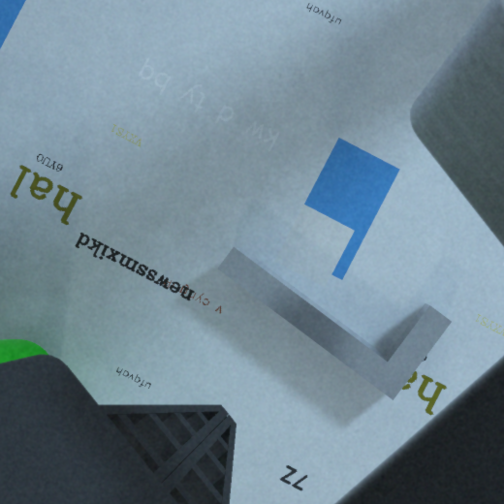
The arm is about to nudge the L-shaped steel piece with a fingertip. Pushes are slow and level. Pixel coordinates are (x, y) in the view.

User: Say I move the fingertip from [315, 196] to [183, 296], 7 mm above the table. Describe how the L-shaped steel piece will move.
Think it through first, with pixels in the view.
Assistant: In the view, it goes mostly left.
The center of mass is at [340, 325].
The push's line passes above the center of mass.
Pushing left, above the center of mass, turns it counterclockwise.
Answer: It slides, and turns counterclockwise by about 20° (seen from above).
